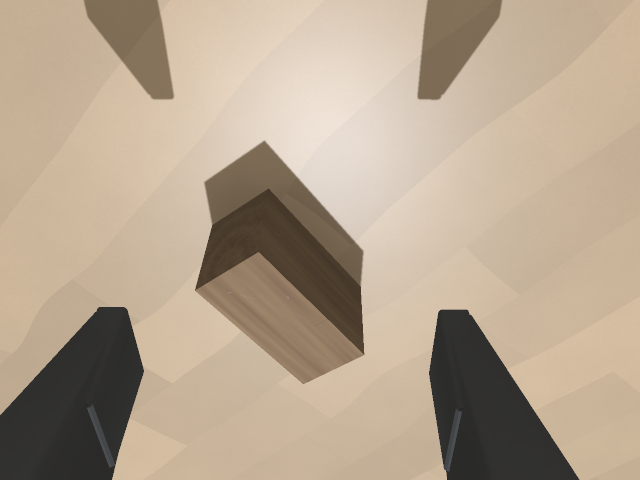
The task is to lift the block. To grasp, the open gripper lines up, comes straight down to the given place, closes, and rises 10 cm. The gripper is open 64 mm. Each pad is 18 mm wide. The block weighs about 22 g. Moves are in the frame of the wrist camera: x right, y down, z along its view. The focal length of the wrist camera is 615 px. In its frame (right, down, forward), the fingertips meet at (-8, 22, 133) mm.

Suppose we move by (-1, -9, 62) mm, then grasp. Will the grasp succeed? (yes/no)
yes

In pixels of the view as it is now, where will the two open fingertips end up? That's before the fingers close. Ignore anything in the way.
(191, 279) and (393, 281)

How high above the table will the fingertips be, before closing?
11 mm

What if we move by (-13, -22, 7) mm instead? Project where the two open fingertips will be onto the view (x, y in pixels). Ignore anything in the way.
(90, 240) and (371, 241)

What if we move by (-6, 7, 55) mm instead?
(170, 333) and (380, 335)

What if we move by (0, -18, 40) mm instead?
(179, 253) and (406, 254)
